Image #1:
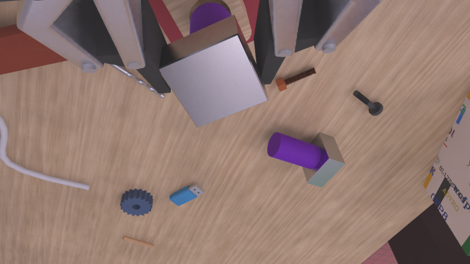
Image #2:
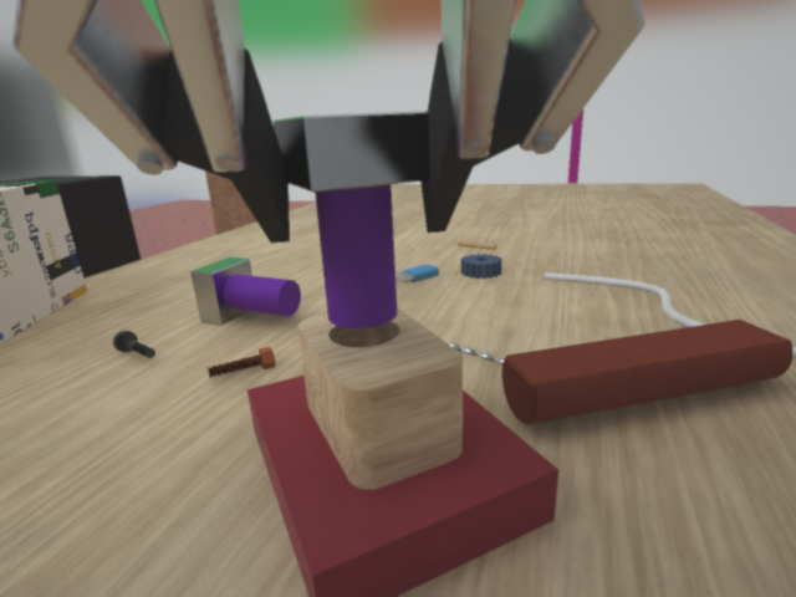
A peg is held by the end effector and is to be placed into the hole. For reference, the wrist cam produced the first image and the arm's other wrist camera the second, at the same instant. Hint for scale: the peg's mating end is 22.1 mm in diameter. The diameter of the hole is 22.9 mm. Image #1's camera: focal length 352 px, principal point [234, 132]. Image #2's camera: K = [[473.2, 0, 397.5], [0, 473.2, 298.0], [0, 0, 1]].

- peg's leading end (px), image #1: [211, 23]
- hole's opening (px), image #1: [210, 18]
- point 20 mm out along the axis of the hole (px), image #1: [211, 34]
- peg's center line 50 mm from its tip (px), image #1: [214, 74]
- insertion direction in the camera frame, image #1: [-0.08, -0.66, 0.75]
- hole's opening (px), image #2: [364, 331]
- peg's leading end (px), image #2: [362, 314]
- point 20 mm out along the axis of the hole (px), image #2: [359, 272]
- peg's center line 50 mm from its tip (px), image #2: [350, 149]
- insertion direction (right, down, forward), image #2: [0.04, 0.94, 0.35]
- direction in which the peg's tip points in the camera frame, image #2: [0.05, 0.94, 0.35]
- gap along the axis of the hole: 5.9 mm
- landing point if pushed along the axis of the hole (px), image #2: [364, 331]
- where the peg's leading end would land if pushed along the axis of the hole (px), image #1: [210, 18]
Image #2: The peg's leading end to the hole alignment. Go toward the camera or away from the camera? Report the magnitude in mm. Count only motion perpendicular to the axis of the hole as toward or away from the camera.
toward, 0.3 mm
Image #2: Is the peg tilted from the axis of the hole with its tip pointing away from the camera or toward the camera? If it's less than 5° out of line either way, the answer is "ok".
ok
